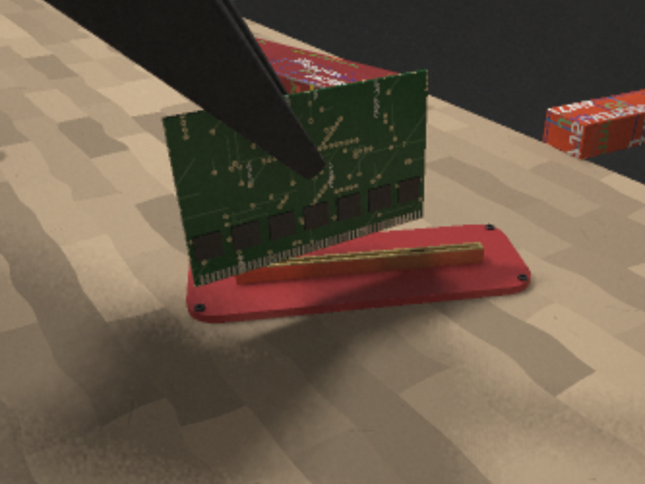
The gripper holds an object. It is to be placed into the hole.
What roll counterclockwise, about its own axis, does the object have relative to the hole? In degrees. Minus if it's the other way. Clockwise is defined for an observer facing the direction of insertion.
24
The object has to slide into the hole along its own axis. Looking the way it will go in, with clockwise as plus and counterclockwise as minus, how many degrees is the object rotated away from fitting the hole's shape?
-24°
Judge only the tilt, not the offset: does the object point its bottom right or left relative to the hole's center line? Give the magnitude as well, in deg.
0°
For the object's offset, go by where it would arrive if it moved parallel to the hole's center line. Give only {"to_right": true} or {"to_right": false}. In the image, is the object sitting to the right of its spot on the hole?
{"to_right": false}
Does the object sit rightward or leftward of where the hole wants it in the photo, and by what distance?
Leftward, 17 mm
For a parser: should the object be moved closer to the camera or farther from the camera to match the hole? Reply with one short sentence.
It should be moved farther from the camera.
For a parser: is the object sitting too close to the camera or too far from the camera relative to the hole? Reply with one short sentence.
It is too close to the camera.
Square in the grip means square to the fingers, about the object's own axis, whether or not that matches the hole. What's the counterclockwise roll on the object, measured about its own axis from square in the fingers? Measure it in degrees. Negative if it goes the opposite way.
24
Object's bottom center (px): [318, 249]
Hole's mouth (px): [362, 254]
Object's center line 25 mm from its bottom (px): [314, 187]
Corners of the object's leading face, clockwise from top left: [201, 283], [415, 218], [418, 219], [203, 285]
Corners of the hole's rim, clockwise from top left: [244, 263], [472, 244], [474, 246], [244, 265]
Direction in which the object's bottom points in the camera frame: [-0.02, 0.79, 0.61]
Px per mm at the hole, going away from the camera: 1.2
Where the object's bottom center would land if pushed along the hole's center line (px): [319, 273]
